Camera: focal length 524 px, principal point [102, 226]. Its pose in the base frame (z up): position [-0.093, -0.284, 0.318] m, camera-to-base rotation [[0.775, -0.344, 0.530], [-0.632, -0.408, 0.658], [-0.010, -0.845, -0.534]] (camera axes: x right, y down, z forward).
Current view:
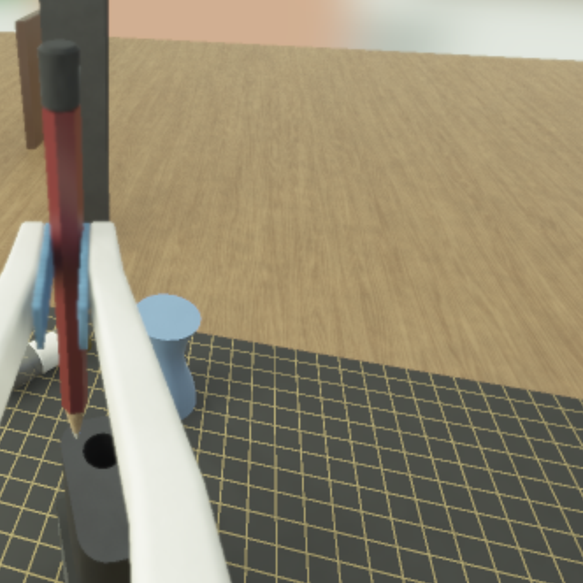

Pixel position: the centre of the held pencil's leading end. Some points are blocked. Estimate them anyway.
[76, 438]
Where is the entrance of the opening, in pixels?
[102, 450]
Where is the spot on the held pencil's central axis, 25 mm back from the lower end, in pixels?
[74, 396]
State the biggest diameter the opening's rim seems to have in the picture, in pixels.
40 px
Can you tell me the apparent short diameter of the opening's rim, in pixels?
36 px
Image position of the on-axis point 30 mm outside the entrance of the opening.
[102, 401]
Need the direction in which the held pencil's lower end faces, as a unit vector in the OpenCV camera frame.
[0.00, 0.83, 0.56]
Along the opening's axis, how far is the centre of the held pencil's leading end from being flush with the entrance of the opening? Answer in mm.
14.0 mm
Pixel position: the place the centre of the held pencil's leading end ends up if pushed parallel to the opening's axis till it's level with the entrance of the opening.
[77, 460]
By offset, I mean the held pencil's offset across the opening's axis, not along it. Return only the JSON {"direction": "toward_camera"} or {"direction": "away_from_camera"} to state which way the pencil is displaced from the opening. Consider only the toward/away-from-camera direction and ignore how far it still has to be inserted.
{"direction": "toward_camera"}
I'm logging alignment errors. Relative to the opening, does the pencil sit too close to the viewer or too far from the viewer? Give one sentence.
It sits too close to the viewer.
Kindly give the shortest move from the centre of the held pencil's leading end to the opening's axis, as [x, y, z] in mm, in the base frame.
[10.5, -3.0, 0.0]
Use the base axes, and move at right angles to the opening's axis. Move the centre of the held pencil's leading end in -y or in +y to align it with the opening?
-y
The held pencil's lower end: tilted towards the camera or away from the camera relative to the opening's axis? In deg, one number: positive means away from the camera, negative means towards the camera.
2
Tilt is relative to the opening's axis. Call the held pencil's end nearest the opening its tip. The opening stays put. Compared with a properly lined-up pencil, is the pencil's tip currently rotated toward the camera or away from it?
The tip is rotated 2° away from the camera.
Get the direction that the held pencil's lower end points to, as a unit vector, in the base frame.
[0.01, 0.03, -1.00]
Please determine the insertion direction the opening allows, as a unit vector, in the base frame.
[0.00, 0.00, -1.00]
